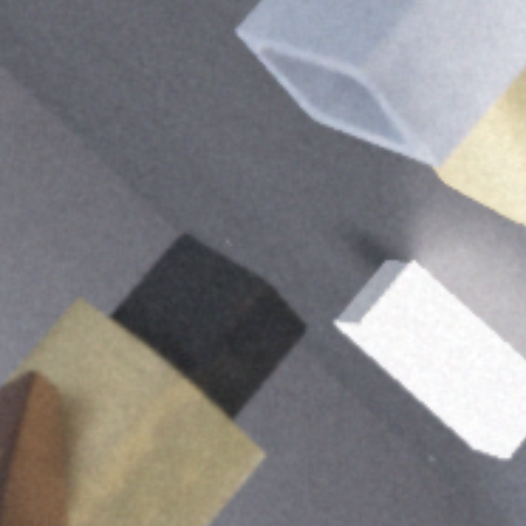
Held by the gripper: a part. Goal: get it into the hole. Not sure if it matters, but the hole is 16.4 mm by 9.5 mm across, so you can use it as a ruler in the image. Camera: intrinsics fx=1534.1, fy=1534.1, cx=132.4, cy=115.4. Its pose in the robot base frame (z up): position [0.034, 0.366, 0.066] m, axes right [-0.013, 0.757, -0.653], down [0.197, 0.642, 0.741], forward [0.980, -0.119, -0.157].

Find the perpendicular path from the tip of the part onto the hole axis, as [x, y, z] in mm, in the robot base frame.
[-9.5, -4.6, 0.0]
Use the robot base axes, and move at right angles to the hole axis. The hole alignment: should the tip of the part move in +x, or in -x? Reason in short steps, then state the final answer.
Move right ≈ -4.7 mm, along [0.01, 1.00, 0.00]
Move away from the camera ≈ -9.5 mm, along [1.00, -0.01, 0.00]
x: -4.7 × 0.01 + -9.5 × 1.0 = -9.5 mm
=> -x
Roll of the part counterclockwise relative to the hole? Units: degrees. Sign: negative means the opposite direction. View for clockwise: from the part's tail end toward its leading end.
-2
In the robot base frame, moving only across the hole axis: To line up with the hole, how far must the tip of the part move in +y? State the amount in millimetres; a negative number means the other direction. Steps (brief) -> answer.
Move right ≈ -4.7 mm, along [0.01, 1.00, 0.00]
Move away from the camera ≈ -9.5 mm, along [1.00, -0.01, 0.00]
y: -4.7 × 1.0 + -9.5 × -0.01 = -4.6 mm
=> -4.6
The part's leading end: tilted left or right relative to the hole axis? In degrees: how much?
0°
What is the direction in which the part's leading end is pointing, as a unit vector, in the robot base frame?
[0.00, 0.00, -1.00]
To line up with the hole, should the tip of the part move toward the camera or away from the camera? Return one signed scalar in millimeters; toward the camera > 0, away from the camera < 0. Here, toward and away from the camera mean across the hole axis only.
9.5
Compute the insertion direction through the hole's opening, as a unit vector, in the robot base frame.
[0.00, 0.00, -1.00]
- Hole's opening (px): [333, 96]
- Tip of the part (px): [248, 280]
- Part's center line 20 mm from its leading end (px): [101, 454]
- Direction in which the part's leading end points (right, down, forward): [0.65, -0.74, 0.16]
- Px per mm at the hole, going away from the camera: 3.0
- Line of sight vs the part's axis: 83°
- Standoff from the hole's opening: 15.6 mm
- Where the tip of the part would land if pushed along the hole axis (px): [358, 150]
